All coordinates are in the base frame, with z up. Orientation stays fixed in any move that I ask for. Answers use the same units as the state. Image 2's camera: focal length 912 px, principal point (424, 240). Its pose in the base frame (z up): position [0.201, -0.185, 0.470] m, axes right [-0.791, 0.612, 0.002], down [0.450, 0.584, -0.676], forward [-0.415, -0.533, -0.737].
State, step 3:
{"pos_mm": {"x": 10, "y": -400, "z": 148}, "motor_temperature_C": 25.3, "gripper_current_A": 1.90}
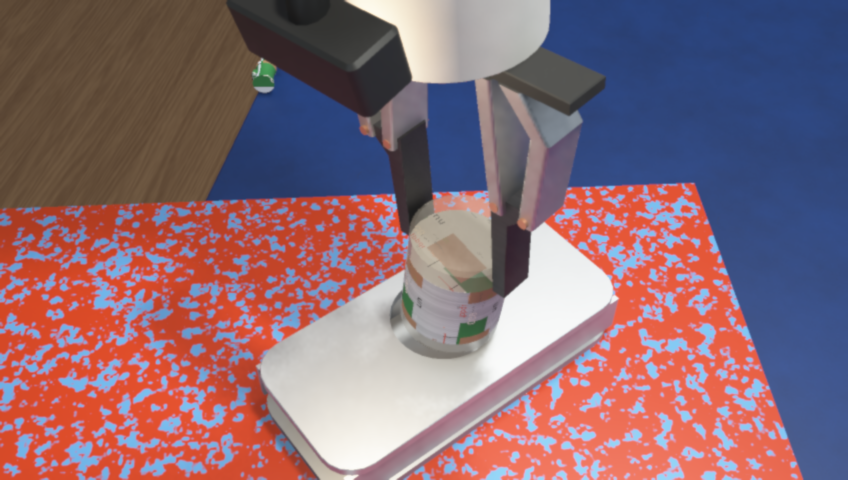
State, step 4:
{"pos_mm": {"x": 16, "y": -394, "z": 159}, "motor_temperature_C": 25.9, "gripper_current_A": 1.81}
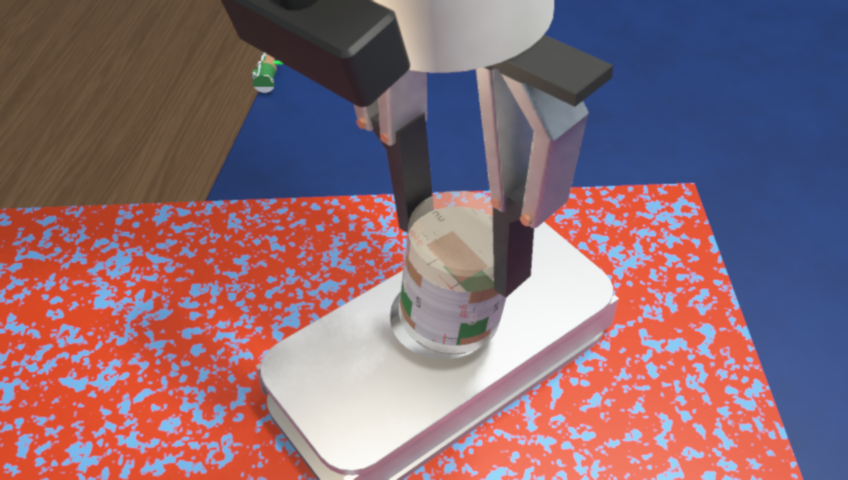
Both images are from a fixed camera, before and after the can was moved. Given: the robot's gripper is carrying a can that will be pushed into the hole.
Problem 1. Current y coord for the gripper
-394

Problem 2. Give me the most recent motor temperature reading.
25.9 C

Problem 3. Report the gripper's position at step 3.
{"x": 10, "y": -400, "z": 148}

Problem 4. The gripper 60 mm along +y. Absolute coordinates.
{"x": 16, "y": -334, "z": 159}
